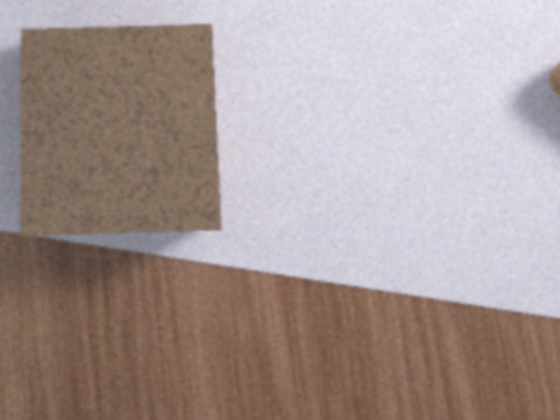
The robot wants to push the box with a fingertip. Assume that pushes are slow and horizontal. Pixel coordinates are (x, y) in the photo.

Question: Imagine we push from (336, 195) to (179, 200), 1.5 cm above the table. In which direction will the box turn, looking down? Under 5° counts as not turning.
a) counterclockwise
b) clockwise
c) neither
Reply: b
